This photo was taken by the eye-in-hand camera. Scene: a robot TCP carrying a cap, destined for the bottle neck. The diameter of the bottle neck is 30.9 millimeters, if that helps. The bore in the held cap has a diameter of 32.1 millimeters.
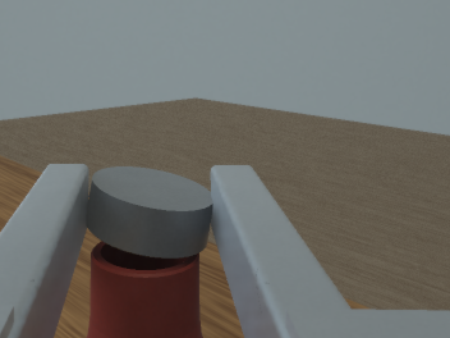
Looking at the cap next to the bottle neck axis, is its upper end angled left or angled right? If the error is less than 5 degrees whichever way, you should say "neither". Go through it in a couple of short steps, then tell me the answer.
Lower end at [146, 229]
10 mm back along its center line: [151, 195]
If it were straight, that would be at [146, 194]
The difference has a component of 5.3 px right
At about 3.4 px/mm, that's 5.3 / 3.4 = 1.6 mm
Its upper end leans asin(1.6 / 10) = 9° that way, so its lower end points left
Final answer: Right
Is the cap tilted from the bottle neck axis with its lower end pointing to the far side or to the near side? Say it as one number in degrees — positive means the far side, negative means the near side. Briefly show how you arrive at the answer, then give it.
Lower end at [146, 229]
10 mm back along its center line: [151, 195]
If it were straight, that would be at [146, 194]
The difference has a component of 0.3 px to the near side
At about 1.03 px/mm, that's 0.3 / 1.03 = 0.3 mm
Its upper end leans asin(0.3 / 10) = 2° that way, so its lower end points to the far side
Final answer: +2
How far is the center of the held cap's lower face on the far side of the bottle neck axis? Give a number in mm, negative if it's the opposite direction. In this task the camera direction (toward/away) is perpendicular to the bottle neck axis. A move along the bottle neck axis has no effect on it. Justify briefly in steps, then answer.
Lower end at [146, 229], bottle neck at [145, 251]
Gap along the axis ≈ 4.4 mm
Pushed straight on, it lands at [146, 245]
Its miss has a component of 5.7 px to the far side
Scale that way ≈ 1.37 px/mm
Offset = 5.7 / 1.37 = 4.2 mm
Final answer: +4.2
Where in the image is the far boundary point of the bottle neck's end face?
[145, 231]
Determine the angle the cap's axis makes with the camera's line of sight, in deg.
69
